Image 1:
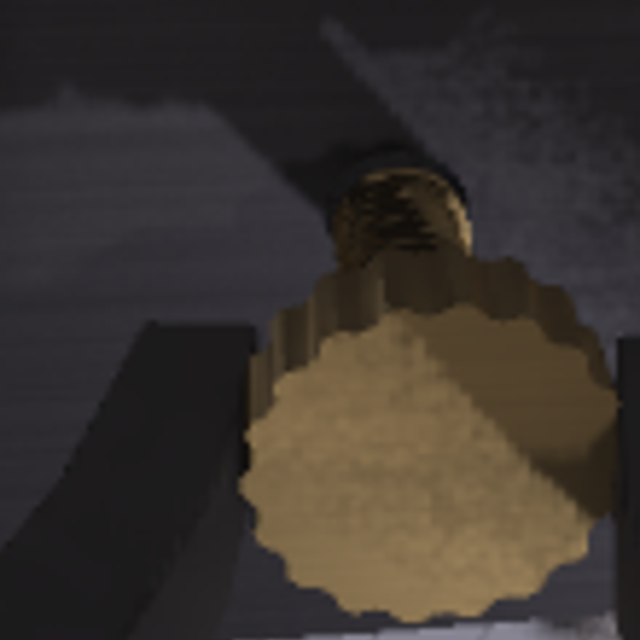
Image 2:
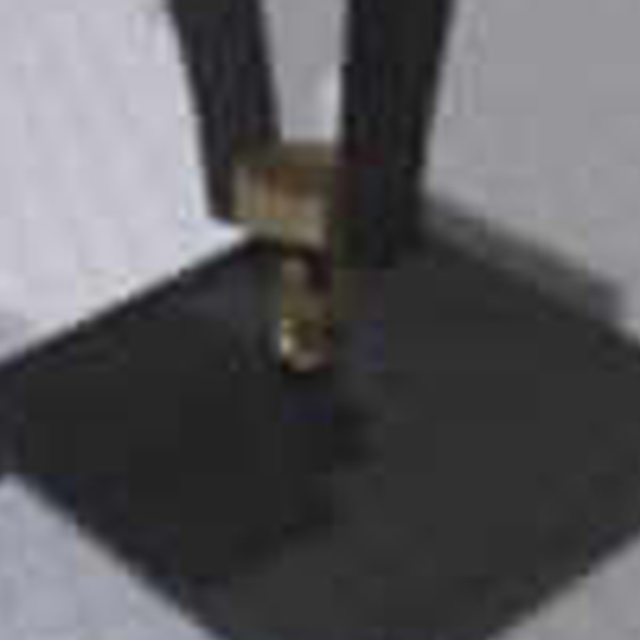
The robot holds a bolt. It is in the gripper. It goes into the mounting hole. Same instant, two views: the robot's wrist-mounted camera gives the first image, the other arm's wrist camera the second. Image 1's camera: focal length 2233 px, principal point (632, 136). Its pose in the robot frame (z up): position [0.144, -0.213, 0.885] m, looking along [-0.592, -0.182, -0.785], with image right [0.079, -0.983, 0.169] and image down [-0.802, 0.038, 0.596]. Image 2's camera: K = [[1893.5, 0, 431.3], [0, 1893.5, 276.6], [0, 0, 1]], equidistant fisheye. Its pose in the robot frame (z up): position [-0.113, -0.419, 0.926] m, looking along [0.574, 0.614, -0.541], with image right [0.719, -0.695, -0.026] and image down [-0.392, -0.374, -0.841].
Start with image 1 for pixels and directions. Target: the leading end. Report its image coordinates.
(399, 221)
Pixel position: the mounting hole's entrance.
(395, 210)
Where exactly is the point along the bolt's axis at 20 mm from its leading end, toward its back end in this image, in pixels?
(421, 370)
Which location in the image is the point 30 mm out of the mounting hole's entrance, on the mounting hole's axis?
(435, 498)
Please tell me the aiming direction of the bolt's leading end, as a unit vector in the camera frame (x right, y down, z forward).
[-0.17, -0.46, 0.87]
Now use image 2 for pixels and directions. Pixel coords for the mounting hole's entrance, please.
(303, 365)
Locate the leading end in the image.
(307, 350)
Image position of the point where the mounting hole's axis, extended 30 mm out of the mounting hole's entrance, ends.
(291, 202)
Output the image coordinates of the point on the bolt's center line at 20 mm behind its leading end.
(313, 235)
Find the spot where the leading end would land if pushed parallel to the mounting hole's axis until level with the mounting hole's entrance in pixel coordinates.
(308, 363)
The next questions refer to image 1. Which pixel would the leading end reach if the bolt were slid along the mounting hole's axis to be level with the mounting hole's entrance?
(396, 200)
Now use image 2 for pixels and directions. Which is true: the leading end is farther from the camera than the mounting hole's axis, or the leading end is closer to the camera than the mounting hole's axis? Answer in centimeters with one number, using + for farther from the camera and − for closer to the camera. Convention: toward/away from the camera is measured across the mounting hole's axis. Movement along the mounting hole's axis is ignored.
0.06
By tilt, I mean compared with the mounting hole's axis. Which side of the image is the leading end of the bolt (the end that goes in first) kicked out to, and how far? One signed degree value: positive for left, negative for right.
7°
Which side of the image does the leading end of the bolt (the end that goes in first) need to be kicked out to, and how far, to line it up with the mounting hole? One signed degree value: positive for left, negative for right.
-7°
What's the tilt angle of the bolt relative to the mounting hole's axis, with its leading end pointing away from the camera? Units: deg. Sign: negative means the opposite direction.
-6
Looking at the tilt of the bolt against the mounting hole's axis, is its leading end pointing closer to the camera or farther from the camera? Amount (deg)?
6 degrees closer
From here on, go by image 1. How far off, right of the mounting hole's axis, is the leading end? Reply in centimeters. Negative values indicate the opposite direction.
0.01
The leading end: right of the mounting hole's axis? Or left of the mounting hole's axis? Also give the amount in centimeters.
0.01 cm right
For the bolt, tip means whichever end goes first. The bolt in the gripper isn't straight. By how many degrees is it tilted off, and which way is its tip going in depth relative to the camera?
9°, tip away from the camera
